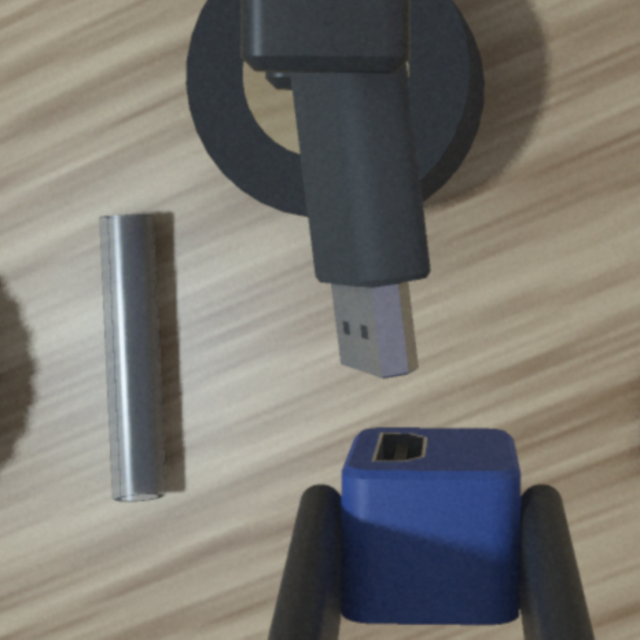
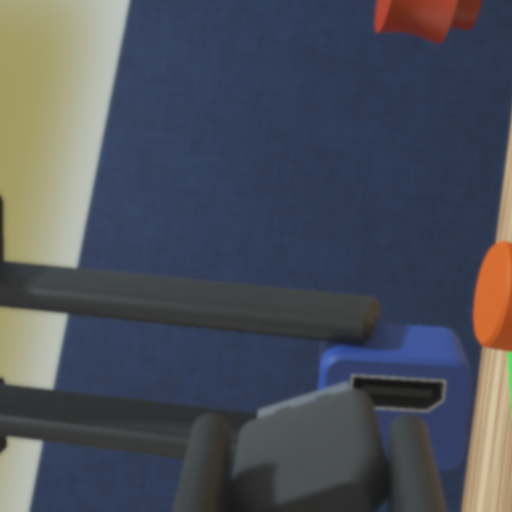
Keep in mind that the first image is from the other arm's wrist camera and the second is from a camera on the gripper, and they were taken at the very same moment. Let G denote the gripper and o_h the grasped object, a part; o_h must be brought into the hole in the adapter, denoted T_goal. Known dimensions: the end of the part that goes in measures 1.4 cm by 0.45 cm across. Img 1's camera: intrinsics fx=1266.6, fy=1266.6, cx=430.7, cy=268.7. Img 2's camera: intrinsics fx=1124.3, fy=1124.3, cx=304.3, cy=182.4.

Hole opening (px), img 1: (401, 446)
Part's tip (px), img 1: (381, 368)
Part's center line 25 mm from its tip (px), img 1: (351, 120)
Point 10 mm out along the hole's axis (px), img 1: (401, 358)
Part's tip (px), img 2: (307, 408)
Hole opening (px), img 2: (397, 393)
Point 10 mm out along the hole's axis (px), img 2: (402, 420)
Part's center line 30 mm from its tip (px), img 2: (309, 481)
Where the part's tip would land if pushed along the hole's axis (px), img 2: (307, 380)
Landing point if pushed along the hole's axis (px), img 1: (381, 477)

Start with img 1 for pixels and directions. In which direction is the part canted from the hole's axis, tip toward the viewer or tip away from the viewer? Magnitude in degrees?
Toward, 1 degree

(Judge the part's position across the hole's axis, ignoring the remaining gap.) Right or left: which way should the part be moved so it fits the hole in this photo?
right

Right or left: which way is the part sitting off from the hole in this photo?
left

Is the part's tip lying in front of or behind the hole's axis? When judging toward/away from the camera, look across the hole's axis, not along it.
In front

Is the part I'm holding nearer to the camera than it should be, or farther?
It's nearer than it should be.

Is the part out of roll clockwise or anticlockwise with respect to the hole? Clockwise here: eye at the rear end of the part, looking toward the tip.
Anticlockwise

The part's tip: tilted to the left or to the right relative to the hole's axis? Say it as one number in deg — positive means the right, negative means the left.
7

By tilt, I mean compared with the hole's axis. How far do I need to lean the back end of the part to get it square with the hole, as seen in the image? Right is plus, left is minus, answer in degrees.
7°

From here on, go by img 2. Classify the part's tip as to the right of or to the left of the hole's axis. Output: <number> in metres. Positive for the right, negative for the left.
-0.014

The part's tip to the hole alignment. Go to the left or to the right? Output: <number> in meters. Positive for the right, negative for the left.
0.014

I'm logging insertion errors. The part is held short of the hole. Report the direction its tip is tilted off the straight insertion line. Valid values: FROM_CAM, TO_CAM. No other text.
FROM_CAM
